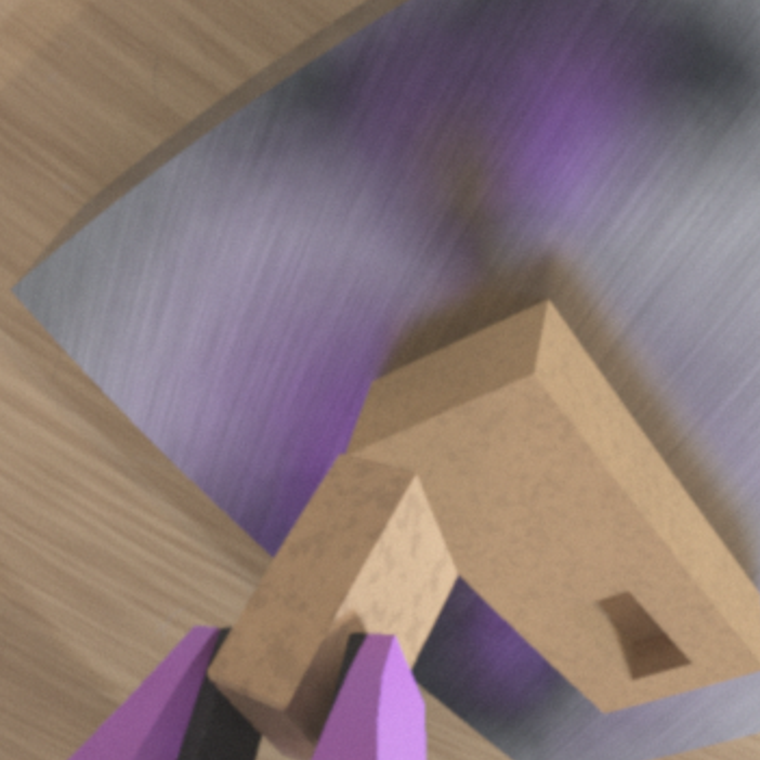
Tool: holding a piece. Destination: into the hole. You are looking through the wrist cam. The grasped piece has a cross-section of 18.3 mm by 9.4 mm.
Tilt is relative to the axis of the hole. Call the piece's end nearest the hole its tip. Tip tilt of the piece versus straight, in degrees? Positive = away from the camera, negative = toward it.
-12°
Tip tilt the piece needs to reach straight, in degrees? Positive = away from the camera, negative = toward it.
+12°
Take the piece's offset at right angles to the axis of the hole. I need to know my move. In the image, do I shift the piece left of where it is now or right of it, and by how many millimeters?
Right of it, 29.8 mm
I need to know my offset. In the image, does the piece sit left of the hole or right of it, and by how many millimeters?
Left of it, 29.8 mm
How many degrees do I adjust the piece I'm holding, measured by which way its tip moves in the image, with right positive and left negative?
-16°
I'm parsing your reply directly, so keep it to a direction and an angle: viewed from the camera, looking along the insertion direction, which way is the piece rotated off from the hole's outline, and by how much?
clockwise 25°
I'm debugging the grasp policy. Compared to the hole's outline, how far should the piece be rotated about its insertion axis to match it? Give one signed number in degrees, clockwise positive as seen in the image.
-25°
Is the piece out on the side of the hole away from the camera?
No
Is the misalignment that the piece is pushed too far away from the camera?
No
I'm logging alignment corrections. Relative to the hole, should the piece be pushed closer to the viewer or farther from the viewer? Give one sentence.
It should be pushed farther from the viewer.
